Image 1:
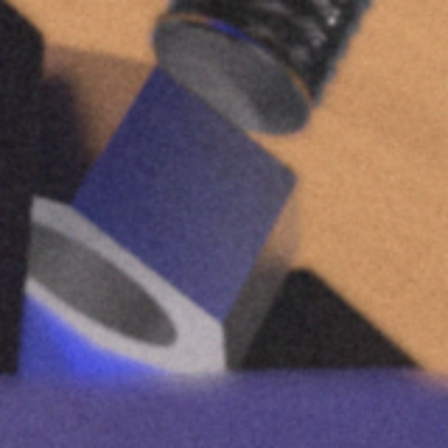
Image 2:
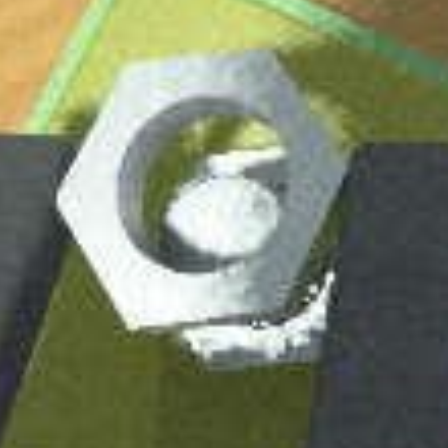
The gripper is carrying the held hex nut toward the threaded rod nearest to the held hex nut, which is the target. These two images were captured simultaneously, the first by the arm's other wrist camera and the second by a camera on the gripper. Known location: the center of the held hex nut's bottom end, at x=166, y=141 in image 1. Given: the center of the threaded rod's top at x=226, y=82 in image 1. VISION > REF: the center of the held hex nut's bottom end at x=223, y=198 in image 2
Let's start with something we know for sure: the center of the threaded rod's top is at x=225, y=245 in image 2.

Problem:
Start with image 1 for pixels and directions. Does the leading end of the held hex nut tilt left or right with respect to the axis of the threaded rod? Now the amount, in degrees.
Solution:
Right, 0.6°
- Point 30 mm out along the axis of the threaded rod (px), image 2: x=140, y=223
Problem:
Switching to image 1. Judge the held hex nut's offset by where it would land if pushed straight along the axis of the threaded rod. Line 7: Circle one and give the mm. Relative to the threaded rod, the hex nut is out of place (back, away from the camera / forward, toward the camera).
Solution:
Back, away from the camera, 2.6 mm
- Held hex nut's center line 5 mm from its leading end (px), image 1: x=119, y=222
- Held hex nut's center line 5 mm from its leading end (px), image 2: x=211, y=189
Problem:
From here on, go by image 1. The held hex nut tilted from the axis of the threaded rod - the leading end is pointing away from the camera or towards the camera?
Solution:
Towards
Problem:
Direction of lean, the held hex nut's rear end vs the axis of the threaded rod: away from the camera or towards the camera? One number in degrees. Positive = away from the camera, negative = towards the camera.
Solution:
2.8
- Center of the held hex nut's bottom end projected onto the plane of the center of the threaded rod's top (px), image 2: x=230, y=201
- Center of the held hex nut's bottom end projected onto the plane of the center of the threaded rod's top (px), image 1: x=196, y=88
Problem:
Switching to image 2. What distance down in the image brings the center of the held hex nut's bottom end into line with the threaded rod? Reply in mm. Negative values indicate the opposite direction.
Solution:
2.9
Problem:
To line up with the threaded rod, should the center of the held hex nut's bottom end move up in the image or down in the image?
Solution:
Down
